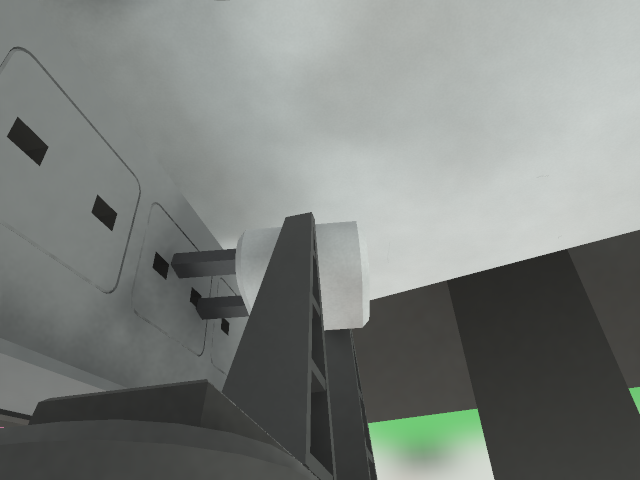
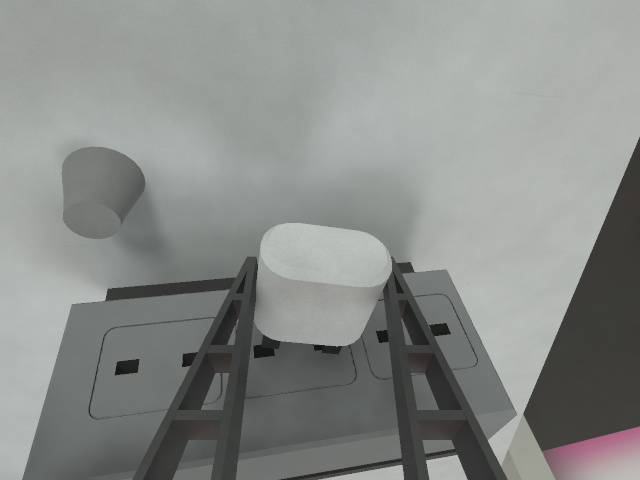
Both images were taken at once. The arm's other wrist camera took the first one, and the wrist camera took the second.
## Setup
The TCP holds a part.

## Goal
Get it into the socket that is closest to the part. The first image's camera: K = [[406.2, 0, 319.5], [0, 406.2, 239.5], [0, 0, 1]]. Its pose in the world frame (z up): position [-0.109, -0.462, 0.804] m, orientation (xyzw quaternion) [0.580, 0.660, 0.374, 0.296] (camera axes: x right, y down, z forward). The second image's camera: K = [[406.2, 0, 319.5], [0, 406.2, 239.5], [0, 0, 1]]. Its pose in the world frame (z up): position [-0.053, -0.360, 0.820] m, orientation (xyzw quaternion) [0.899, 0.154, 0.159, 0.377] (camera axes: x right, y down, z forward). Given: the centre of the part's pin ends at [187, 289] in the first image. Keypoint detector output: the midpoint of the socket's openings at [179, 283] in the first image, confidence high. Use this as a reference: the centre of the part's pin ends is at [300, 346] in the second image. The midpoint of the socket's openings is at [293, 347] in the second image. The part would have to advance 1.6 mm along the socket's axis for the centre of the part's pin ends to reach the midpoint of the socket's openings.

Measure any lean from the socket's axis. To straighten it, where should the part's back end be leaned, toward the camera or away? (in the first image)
It should be leaned toward the camera.

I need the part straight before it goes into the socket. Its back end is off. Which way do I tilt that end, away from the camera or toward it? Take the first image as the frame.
Toward the camera.

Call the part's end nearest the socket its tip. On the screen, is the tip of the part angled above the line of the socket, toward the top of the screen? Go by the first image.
Yes

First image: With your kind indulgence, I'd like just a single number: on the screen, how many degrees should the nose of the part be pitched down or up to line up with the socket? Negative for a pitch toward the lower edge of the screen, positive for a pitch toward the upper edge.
-3°

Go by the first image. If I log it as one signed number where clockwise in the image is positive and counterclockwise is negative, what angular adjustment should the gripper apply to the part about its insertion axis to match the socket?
-10°

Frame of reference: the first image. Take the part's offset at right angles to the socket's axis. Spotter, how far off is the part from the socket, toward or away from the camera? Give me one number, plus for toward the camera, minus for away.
-1.4 mm
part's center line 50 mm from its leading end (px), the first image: [353, 276]
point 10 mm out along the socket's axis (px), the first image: [211, 279]
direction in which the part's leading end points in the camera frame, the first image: [-1.00, 0.08, 0.04]
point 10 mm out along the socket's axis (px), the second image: [294, 333]
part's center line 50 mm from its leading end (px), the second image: [326, 257]
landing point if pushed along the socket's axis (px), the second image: [300, 348]
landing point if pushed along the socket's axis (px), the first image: [182, 289]
